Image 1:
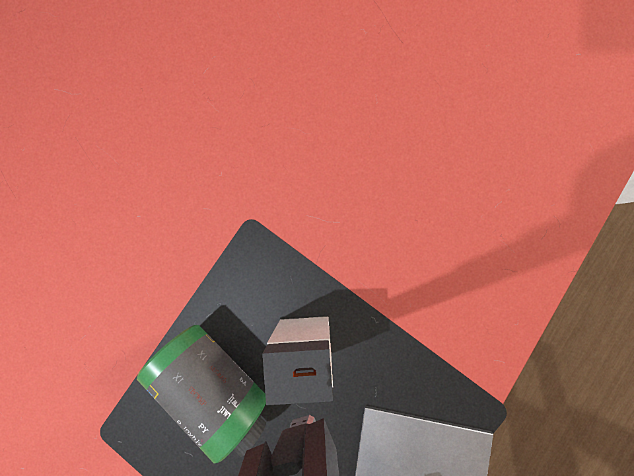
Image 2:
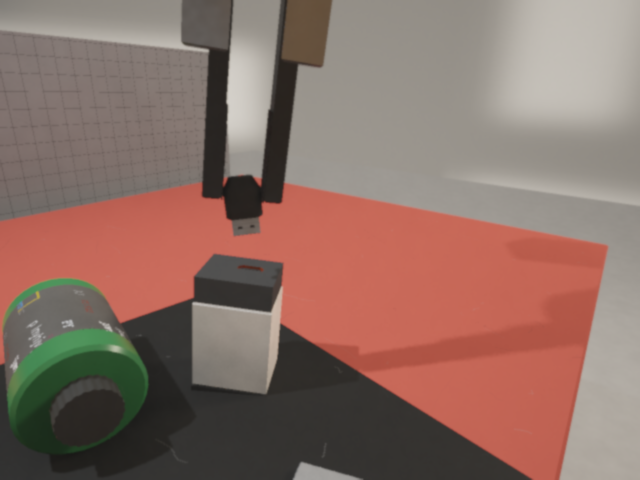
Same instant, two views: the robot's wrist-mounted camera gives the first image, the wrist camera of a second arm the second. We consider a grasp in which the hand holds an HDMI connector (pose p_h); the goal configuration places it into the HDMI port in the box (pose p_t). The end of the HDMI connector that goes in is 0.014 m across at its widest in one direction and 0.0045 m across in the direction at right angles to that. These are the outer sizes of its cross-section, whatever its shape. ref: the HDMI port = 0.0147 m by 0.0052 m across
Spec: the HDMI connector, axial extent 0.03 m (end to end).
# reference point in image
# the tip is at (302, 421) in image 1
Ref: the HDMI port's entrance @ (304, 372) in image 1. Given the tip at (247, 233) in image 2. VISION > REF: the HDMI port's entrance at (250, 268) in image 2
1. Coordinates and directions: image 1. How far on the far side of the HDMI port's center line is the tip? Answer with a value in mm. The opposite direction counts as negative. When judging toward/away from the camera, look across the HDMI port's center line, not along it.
+13

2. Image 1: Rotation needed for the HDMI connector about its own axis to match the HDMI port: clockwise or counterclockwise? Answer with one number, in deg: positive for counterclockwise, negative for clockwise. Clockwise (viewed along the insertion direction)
-18

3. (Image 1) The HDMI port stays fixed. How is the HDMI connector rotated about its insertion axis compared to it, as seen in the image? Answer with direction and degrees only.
counterclockwise 18 degrees

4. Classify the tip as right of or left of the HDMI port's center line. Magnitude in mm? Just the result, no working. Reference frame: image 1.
Right, 3 mm

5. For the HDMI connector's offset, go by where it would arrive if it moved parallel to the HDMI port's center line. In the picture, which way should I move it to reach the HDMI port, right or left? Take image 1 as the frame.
left
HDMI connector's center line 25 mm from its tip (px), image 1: (289, 460)
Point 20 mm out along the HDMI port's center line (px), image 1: (301, 390)
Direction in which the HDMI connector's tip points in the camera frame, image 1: [0.19, -0.01, 0.98]
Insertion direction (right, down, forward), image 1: [0.03, 0.01, 1.00]
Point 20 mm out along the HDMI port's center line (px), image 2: (252, 235)
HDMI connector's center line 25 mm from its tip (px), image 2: (241, 186)
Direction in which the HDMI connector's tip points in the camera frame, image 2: [0.06, 0.94, 0.34]
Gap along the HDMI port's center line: 25 mm
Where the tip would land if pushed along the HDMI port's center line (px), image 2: (244, 278)
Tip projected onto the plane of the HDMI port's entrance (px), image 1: (306, 393)
